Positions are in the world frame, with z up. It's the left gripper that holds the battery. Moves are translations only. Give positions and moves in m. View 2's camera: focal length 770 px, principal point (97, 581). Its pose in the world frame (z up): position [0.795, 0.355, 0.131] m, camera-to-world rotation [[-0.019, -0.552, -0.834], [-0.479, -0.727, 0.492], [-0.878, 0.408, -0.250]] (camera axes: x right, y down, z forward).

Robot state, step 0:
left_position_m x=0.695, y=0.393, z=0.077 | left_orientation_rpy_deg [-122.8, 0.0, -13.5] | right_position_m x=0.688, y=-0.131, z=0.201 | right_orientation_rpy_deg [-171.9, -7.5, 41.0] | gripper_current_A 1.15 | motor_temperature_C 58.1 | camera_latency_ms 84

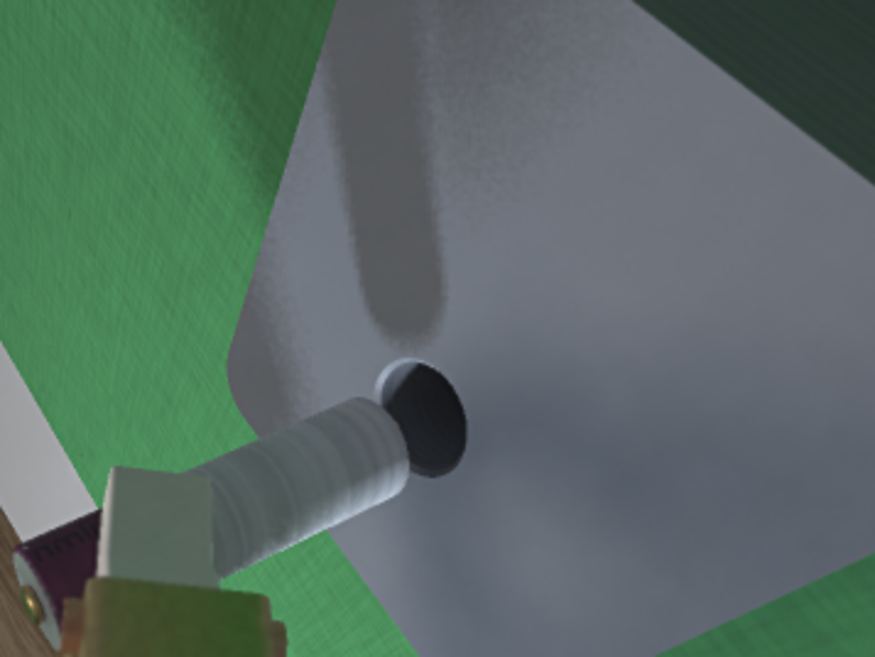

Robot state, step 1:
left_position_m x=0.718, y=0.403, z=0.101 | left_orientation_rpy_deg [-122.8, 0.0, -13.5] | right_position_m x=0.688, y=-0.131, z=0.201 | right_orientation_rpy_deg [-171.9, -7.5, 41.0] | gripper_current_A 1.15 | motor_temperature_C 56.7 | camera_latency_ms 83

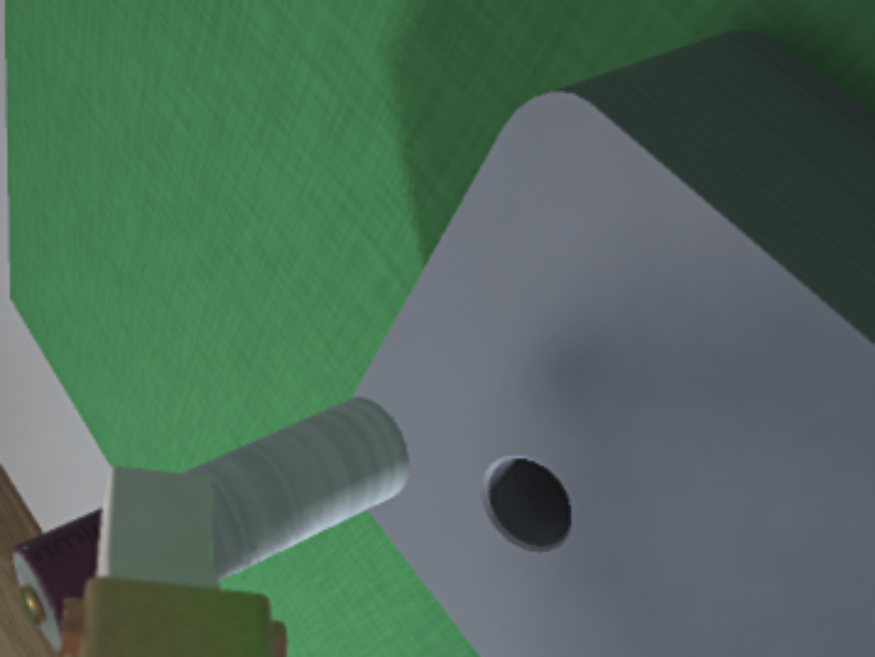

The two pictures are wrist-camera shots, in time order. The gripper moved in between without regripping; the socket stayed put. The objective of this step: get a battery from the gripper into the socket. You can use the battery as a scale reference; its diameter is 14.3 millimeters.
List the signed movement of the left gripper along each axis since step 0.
x=0.023, y=0.010, z=0.024
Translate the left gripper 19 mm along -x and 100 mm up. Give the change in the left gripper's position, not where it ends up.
x=-0.019, y=0.000, z=0.100
